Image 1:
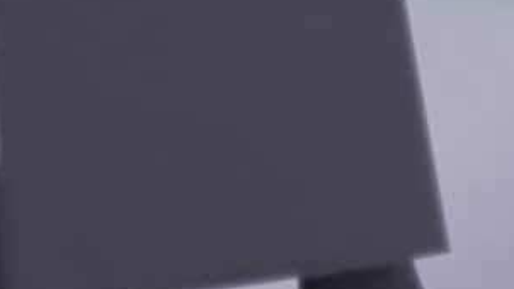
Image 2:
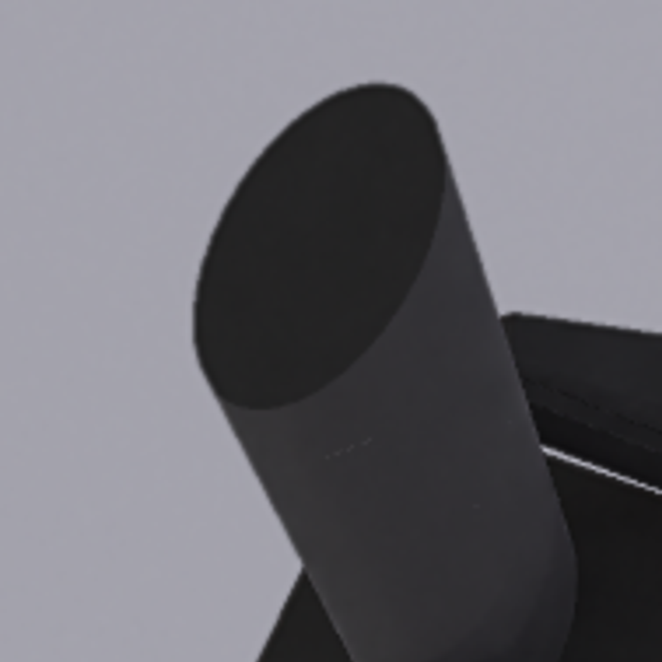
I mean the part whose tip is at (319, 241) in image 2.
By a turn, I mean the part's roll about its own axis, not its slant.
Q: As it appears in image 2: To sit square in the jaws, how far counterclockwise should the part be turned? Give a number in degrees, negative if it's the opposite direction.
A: 9
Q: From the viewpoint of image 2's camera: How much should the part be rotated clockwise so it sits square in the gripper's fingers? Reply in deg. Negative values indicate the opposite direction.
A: -9
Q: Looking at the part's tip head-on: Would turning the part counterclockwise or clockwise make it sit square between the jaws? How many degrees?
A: counterclockwise, 9 deg
